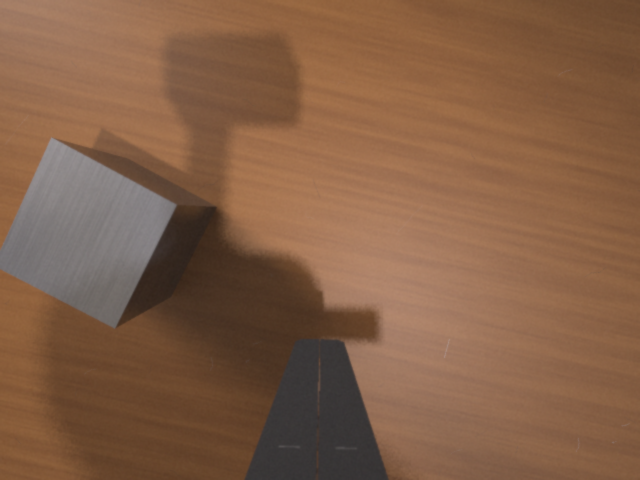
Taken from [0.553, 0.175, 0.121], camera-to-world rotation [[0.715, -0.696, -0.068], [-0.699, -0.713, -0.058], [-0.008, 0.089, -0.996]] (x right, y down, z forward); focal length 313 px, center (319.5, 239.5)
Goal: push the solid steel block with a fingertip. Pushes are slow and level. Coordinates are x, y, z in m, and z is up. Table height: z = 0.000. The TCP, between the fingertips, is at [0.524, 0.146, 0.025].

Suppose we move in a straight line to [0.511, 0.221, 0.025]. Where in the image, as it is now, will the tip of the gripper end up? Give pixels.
[117, 200]

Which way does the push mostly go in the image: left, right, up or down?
left

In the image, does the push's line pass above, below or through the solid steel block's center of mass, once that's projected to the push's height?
Above it

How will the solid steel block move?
It slides, and turns counterclockwise by about 30° (seen from above).

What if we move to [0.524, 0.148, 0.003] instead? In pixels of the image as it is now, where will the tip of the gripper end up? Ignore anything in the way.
[315, 315]

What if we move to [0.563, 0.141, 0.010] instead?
[408, 259]

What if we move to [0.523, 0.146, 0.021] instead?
[318, 340]

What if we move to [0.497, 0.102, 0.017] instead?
[352, 469]
